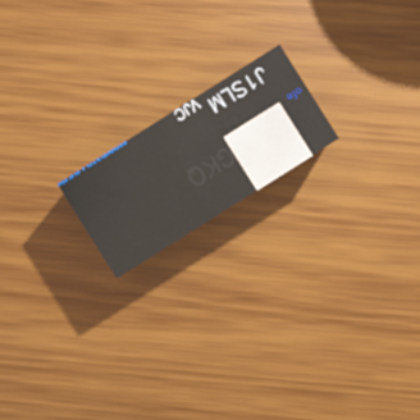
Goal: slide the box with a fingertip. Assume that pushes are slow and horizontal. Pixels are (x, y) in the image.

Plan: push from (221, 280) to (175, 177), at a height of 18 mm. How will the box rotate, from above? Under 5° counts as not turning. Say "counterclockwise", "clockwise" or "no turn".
clockwise
